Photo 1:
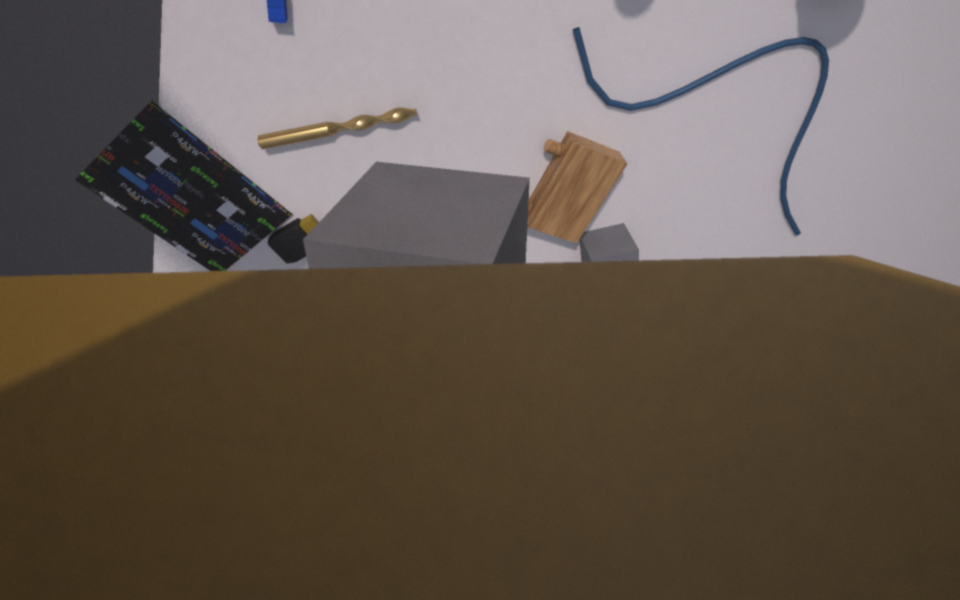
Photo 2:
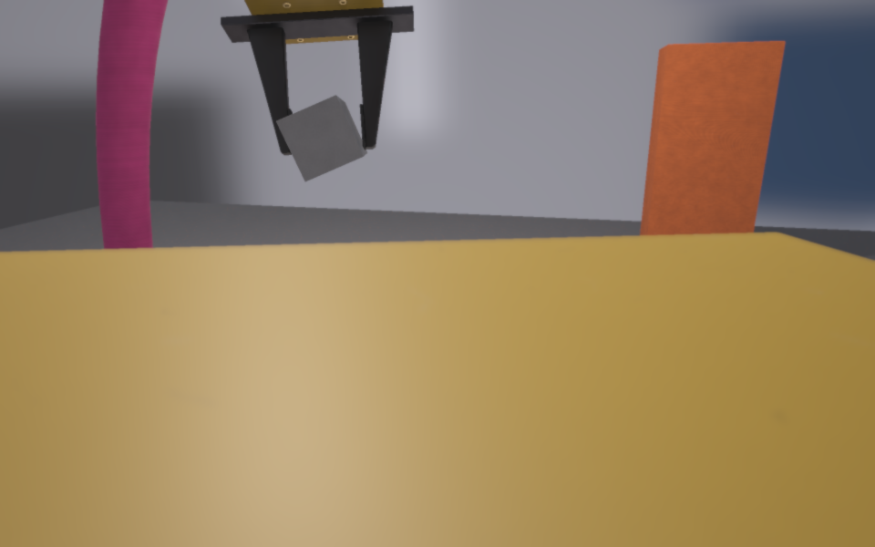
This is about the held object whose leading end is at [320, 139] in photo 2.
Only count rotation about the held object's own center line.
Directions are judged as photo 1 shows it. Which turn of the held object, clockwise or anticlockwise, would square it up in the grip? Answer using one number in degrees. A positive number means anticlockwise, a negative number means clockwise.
+19
